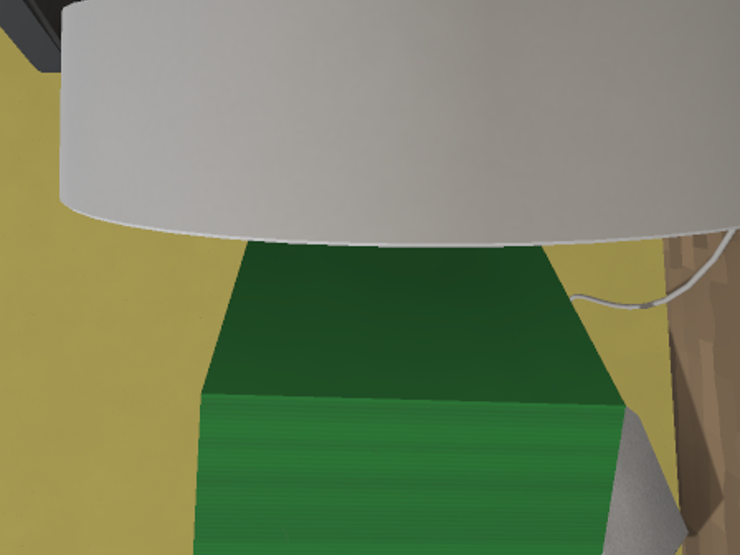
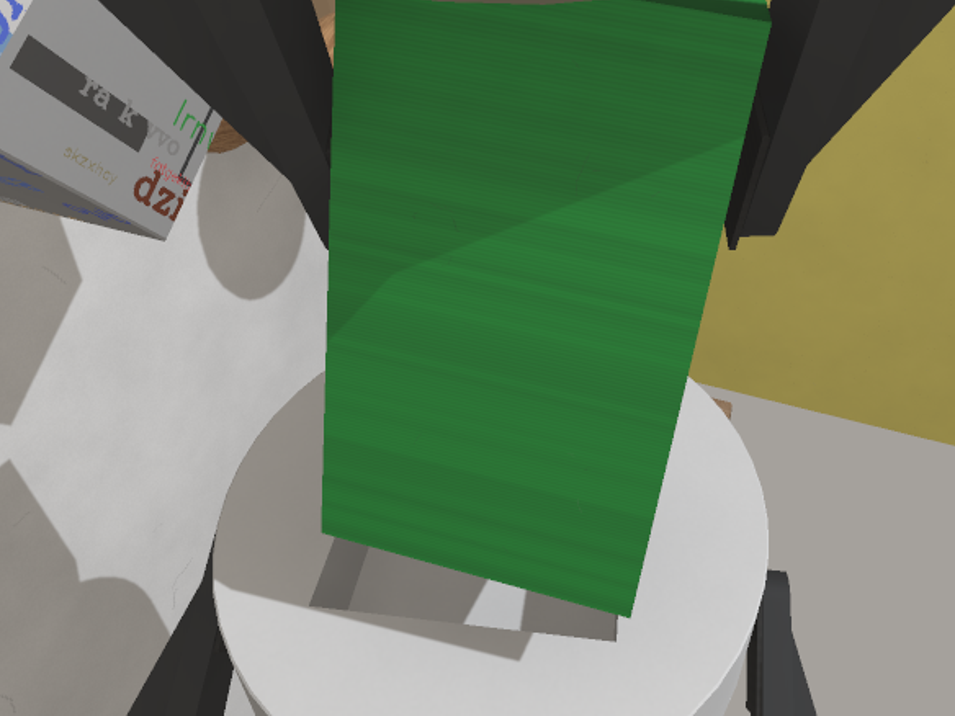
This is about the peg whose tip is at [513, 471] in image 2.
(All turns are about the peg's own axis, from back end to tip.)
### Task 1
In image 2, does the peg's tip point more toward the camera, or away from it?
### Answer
away
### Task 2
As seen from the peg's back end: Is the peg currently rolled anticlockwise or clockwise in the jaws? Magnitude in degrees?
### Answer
clockwise, 13°
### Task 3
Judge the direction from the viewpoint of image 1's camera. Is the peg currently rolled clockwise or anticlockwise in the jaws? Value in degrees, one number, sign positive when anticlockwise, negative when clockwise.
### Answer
13
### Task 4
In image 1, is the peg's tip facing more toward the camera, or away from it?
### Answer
toward
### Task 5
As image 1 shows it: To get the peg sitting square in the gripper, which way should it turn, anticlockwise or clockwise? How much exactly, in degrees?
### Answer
clockwise, 13°
